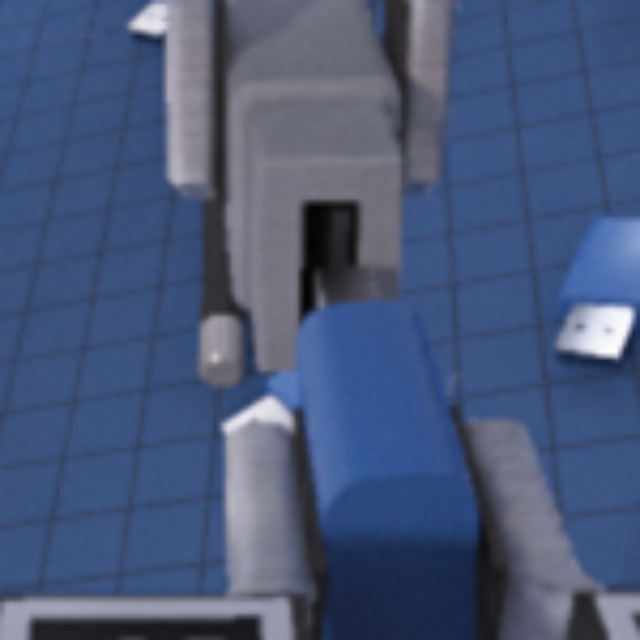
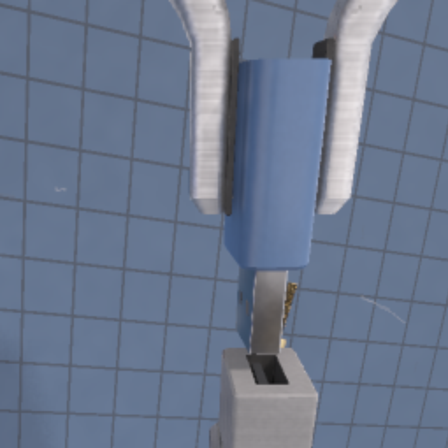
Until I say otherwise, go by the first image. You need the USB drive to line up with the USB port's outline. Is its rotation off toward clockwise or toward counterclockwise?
It's off toward counterclockwise.
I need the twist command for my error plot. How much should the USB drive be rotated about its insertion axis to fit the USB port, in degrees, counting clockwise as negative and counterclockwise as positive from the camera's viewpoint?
-3.4°
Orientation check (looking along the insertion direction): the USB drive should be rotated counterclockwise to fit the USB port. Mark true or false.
False
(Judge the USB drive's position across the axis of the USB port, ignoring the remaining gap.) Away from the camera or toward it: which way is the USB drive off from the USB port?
away
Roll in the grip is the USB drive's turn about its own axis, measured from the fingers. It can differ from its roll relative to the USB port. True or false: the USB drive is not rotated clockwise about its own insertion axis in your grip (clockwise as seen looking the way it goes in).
True
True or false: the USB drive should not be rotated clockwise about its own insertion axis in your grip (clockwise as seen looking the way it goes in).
False
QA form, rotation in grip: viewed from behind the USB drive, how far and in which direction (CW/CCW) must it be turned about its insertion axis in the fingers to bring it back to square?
4.9° CW
